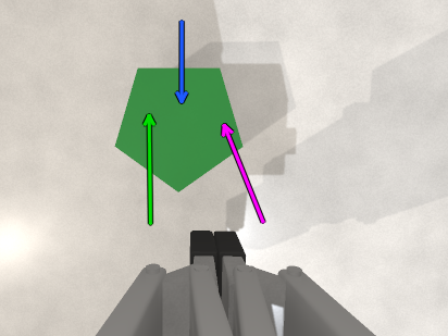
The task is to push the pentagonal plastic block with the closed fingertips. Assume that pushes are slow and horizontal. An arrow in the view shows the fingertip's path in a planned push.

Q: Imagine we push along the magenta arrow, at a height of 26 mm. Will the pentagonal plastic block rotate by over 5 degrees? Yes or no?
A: Yes
